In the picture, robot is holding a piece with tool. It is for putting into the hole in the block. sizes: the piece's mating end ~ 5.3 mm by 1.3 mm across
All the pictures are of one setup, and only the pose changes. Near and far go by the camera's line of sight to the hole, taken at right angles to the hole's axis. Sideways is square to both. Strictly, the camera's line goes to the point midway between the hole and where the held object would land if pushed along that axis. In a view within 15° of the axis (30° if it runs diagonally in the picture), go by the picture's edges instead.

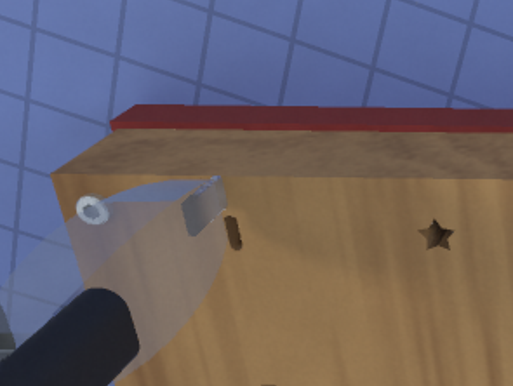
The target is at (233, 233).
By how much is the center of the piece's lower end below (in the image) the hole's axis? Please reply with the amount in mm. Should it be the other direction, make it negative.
-5.6
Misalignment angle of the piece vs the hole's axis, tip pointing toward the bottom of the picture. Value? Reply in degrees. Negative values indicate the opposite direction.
0
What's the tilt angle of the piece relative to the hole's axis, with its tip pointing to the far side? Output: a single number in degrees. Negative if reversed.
4

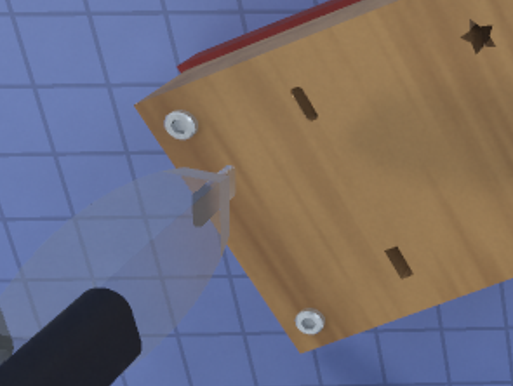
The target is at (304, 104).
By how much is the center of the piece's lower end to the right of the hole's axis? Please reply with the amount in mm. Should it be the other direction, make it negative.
-6.0
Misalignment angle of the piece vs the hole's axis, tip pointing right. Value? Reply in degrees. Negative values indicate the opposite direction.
2
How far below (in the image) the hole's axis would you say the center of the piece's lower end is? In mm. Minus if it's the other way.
6.0
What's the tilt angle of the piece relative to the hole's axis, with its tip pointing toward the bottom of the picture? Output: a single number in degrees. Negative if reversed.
-1

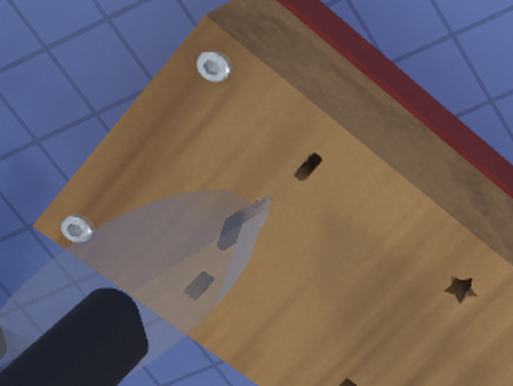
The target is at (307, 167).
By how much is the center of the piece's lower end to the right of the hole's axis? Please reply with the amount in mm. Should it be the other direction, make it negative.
-0.1
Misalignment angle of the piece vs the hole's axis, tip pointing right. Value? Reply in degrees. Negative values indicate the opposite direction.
8
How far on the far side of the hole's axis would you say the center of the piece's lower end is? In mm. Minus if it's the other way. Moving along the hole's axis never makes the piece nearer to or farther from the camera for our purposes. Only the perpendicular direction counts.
2.9

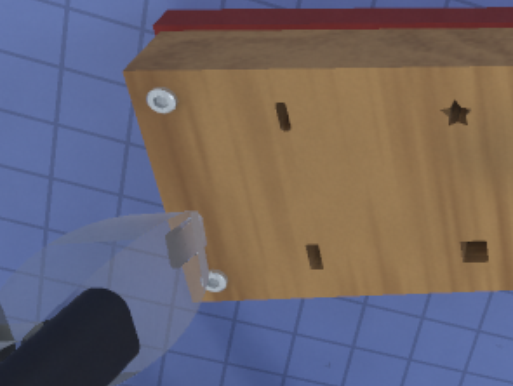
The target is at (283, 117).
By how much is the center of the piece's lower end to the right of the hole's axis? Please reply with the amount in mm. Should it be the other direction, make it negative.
-1.8
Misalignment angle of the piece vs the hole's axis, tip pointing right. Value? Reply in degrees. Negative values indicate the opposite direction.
9
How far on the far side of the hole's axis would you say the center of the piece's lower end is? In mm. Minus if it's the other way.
-0.3
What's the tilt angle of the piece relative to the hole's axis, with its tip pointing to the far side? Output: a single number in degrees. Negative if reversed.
14

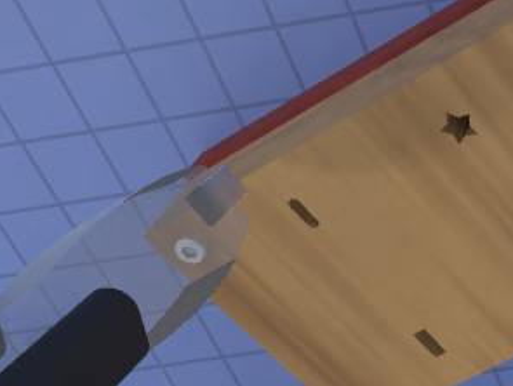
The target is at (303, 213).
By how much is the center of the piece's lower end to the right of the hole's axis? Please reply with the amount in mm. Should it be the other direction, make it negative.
-10.9
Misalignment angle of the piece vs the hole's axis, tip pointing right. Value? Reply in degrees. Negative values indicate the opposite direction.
6
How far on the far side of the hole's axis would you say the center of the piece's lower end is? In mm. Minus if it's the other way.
-4.0
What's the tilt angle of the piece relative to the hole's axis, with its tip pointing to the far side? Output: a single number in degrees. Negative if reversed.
5

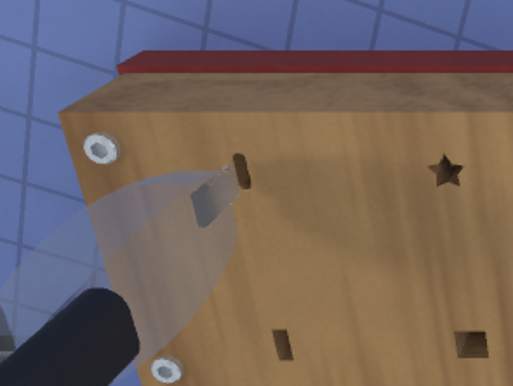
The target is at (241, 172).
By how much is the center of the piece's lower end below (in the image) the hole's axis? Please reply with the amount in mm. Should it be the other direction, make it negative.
0.0
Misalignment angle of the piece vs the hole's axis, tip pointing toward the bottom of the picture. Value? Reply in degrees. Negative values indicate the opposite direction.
0
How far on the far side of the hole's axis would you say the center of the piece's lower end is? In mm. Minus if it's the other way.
0.0
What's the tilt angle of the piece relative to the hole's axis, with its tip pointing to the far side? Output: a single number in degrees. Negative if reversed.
0

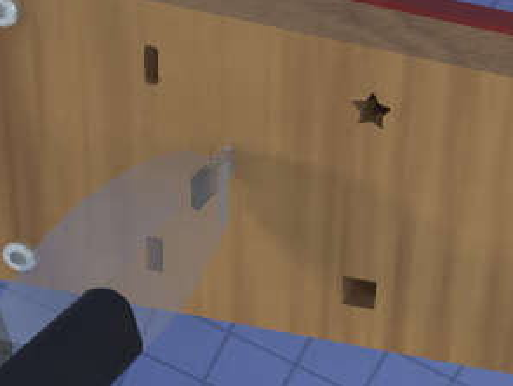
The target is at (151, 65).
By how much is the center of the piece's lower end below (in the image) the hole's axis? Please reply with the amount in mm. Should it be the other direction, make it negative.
16.5
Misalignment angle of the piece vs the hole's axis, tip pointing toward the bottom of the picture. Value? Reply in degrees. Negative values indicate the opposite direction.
-4
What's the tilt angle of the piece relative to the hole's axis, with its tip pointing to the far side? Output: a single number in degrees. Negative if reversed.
-3

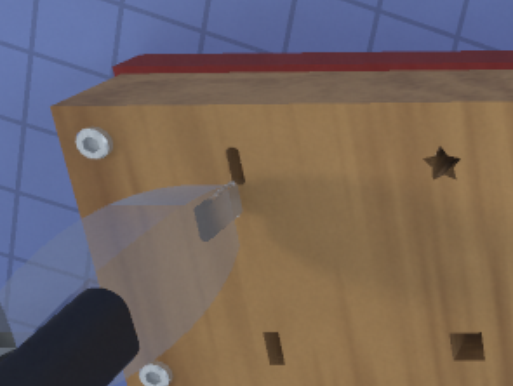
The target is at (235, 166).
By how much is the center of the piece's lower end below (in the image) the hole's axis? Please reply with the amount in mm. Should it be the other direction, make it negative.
3.6
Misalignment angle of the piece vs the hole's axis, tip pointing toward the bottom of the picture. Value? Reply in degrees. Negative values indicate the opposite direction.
0
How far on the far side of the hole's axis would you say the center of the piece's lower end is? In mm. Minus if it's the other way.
2.7
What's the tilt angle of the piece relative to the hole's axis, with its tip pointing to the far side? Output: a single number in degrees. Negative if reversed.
0
